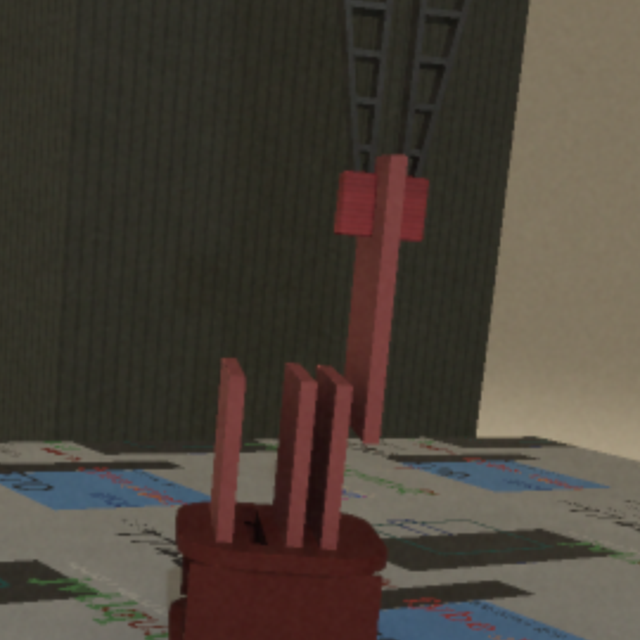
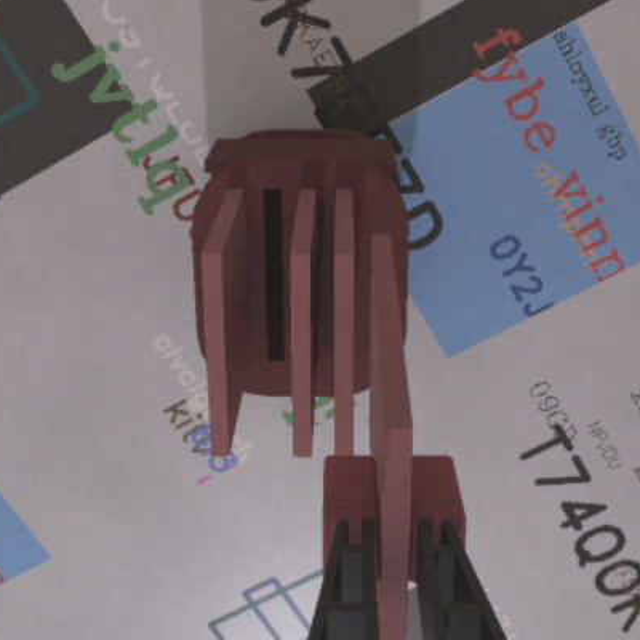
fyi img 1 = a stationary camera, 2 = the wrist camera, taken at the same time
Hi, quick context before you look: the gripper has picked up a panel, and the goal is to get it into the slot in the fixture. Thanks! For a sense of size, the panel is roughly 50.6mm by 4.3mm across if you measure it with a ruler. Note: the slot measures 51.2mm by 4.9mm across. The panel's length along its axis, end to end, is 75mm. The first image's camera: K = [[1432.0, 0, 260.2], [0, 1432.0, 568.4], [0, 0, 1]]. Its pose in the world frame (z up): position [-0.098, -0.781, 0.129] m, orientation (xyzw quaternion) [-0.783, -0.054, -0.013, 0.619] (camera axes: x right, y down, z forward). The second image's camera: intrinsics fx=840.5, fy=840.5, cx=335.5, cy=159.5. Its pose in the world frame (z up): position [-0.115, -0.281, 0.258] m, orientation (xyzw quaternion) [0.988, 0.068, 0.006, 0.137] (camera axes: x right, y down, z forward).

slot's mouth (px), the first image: (253, 524)
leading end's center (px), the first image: (358, 428)
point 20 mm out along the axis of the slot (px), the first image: (259, 456)
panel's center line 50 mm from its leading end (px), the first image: (375, 250)
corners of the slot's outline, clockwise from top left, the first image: (240, 506), (256, 508), (268, 545), (250, 543)
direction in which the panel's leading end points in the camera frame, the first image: [-0.08, 0.96, 0.26]
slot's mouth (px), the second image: (274, 277)
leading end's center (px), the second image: (379, 332)
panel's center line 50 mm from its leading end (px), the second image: (388, 465)
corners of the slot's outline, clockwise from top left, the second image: (263, 188), (281, 188), (284, 361), (267, 361)
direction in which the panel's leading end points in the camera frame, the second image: [0.02, -0.29, 0.96]
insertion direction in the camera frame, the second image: [0.01, -0.27, 0.96]
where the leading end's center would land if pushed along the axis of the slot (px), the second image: (374, 280)
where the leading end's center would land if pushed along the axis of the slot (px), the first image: (347, 532)

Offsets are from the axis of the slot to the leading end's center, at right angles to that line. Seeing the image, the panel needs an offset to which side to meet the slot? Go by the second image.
The left

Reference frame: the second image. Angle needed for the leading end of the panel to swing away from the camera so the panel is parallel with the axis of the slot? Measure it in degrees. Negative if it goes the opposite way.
1

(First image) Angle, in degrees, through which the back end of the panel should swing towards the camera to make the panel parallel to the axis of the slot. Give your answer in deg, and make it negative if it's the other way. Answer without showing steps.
-1

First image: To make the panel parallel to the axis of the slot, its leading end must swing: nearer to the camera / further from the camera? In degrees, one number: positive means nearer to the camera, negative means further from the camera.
1
